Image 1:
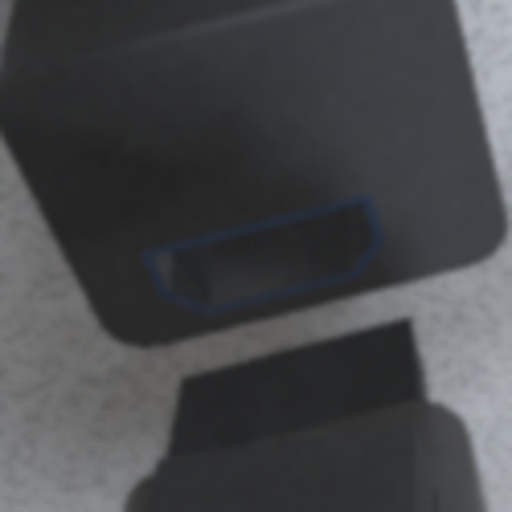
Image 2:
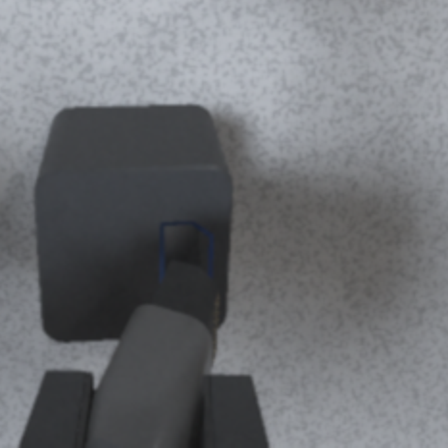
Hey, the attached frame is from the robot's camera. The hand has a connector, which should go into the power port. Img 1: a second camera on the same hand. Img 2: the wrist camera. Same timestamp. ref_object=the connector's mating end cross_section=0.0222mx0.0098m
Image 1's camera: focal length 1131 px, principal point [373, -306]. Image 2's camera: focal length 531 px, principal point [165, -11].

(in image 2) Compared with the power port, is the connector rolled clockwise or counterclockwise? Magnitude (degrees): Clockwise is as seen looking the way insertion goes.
0°
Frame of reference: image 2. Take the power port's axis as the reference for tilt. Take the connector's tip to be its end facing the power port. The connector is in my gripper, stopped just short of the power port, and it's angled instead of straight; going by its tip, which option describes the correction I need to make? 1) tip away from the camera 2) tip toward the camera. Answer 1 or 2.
2
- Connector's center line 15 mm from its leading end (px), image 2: [170, 380]
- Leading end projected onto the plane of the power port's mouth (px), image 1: [298, 251]
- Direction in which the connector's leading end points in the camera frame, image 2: [0.33, -0.22, 0.92]
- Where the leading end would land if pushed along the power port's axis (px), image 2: [185, 256]
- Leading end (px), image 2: [194, 312]
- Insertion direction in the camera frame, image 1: [-0.13, -0.44, 0.89]
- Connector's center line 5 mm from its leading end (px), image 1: [308, 429]
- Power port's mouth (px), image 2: [186, 267]
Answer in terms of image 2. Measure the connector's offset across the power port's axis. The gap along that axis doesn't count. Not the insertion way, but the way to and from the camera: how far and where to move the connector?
3.1 mm farther from the camera
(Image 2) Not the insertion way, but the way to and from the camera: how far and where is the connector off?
3.1 mm too close to the camera
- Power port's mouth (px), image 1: [270, 259]
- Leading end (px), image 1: [309, 392]
